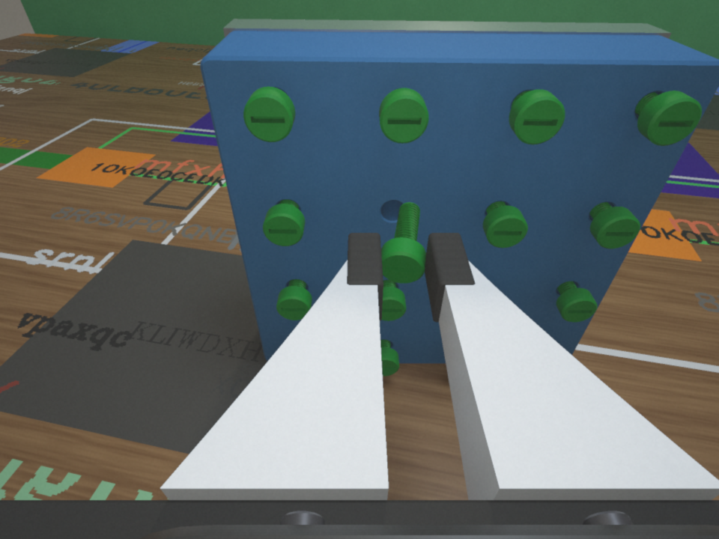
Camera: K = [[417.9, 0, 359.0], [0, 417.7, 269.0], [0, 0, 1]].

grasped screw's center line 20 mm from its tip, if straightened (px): x=417, y=254
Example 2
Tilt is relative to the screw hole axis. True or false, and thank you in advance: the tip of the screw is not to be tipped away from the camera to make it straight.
False
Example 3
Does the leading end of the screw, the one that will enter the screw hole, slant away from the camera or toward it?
toward
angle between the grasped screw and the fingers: 12°
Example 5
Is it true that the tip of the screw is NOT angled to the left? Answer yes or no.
yes
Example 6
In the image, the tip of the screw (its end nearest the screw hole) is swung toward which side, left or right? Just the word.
right
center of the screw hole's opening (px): x=393, y=211
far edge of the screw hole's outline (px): x=394, y=221
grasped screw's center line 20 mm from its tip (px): x=402, y=261
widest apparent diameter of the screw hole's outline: 24 px
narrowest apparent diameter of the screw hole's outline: 20 px
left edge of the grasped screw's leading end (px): x=399, y=210
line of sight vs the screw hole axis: 33°
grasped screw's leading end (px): x=409, y=210
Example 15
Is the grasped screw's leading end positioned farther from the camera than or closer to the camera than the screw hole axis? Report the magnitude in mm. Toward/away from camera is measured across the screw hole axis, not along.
closer, 4 mm
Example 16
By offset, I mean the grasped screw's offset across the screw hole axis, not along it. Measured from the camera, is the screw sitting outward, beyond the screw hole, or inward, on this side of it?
Inward
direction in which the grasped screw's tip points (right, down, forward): [0.17, -0.73, 0.66]
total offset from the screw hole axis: 6 mm
